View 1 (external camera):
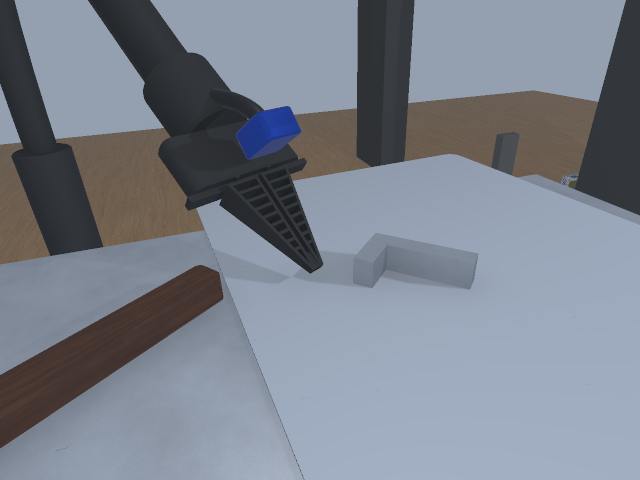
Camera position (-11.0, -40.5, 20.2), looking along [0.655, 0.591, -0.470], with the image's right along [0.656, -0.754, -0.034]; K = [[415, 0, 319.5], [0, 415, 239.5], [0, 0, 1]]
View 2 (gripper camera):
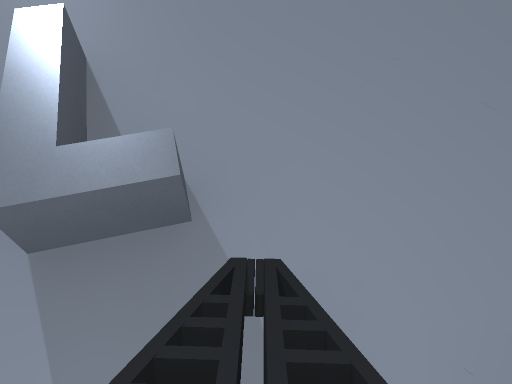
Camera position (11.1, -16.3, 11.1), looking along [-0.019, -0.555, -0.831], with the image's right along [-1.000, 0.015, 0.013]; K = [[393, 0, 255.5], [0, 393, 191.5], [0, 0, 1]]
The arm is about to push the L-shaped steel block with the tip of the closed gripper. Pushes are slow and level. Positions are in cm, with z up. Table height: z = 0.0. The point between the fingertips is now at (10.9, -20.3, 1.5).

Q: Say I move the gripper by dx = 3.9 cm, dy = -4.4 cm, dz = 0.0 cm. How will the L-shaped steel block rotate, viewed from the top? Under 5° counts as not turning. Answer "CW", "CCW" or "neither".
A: CCW
